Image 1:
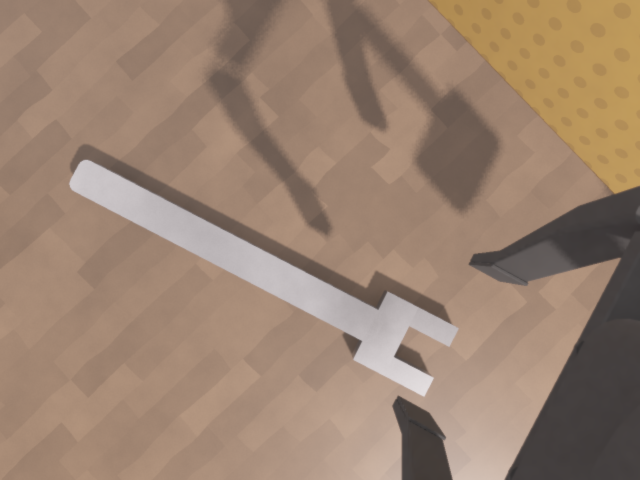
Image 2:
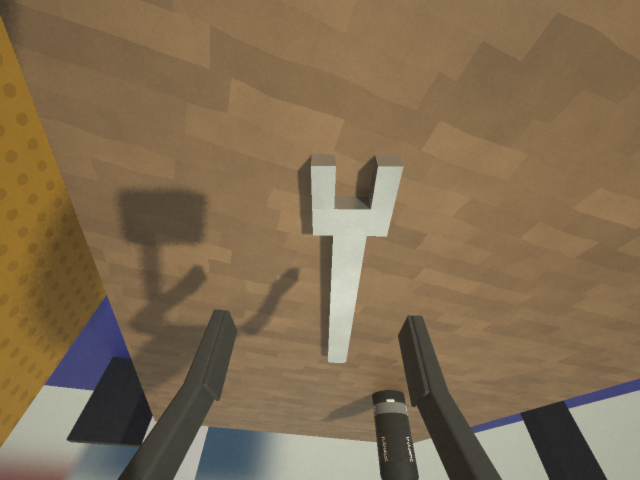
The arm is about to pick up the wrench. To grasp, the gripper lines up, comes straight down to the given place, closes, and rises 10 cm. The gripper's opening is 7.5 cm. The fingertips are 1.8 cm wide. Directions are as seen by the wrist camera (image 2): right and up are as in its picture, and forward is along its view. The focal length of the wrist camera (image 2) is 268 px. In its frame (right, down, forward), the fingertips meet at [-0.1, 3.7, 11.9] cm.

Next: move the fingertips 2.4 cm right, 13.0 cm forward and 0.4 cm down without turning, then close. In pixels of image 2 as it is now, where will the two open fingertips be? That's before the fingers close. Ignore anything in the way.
[304, 283] and [385, 285]

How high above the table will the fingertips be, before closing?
0.5 cm

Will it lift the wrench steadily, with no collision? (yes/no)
yes
